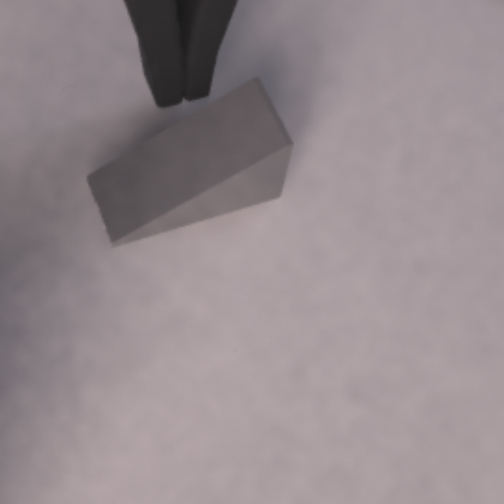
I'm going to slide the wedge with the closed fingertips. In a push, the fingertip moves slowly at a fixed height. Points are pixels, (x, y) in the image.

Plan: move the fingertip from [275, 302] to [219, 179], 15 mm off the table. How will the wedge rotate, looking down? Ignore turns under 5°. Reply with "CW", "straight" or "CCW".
straight
